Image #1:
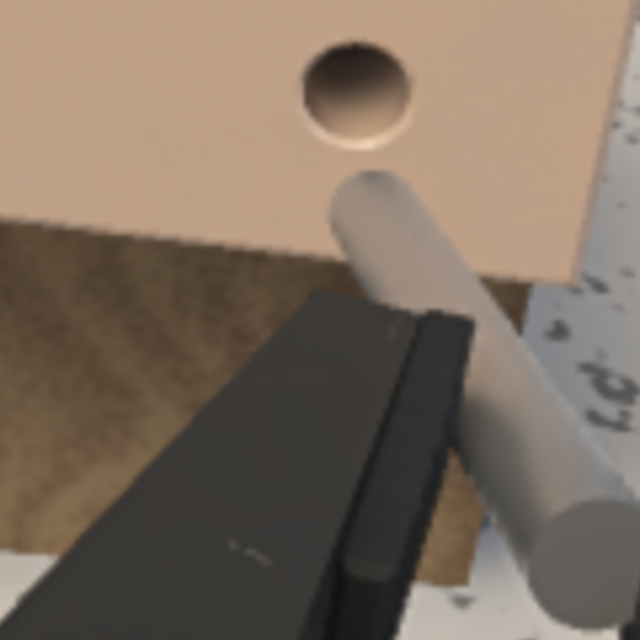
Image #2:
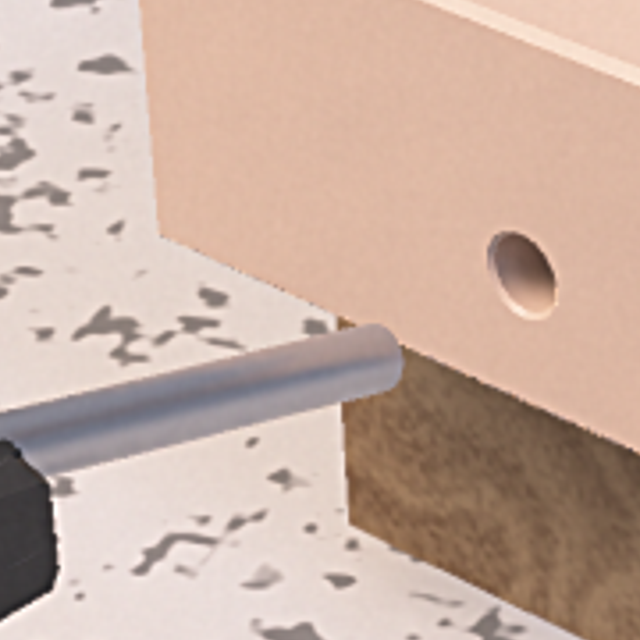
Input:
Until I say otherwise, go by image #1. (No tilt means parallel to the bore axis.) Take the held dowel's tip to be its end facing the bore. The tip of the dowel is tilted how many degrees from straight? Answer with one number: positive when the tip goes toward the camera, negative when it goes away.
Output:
-14.1°
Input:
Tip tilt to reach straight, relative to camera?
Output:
14.1° toward the camera.
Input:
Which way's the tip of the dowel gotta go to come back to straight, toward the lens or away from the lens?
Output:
Toward
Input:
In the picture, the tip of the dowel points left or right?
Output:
left
